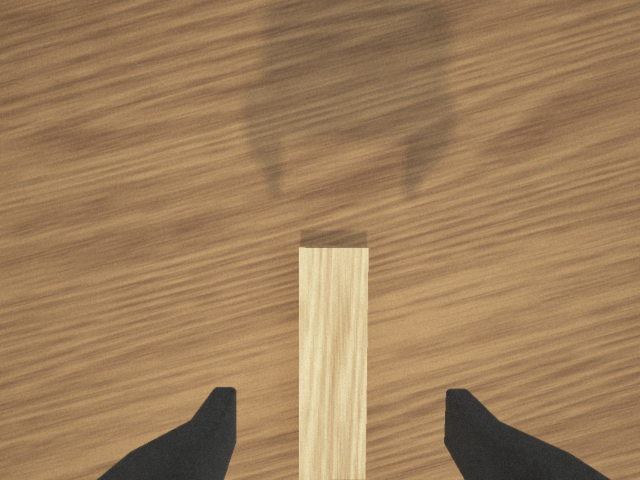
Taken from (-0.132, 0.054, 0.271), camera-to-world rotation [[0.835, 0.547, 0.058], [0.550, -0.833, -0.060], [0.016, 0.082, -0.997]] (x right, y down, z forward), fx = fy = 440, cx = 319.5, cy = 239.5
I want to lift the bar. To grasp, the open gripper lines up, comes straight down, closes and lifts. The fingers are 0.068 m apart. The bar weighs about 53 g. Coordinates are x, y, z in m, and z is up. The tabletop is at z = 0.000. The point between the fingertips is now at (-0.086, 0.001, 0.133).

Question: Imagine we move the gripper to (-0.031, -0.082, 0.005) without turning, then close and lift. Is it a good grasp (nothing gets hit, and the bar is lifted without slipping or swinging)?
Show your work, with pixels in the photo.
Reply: Open fingertips: (274, 471) and (382, 471)
Their height above the table: 0.005 m
Way in: clear.
The fingers overlap it by 0.011 m from their tips.
Width at the pads: 0.039 m
Once gripped, the pads press on it head-on.
Weight: about 53 g
Center of mass: (332, 361), 0.069 m horizontally from the middle of where it's gripped
The pads can hold that.
Answer: Yes

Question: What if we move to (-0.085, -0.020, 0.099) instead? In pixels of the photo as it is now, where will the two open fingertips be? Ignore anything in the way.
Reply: (226, 419) and (394, 420)

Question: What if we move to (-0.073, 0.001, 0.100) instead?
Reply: (278, 394) and (447, 395)

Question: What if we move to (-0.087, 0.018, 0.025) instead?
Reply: (284, 300) and (404, 301)

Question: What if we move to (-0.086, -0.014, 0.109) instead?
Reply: (227, 418) and (405, 419)
